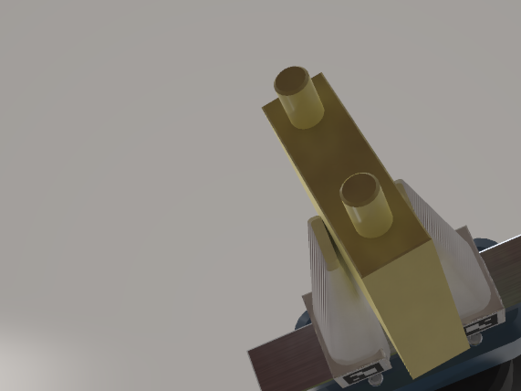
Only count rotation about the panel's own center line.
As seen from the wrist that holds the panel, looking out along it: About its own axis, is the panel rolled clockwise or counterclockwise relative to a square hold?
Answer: clockwise
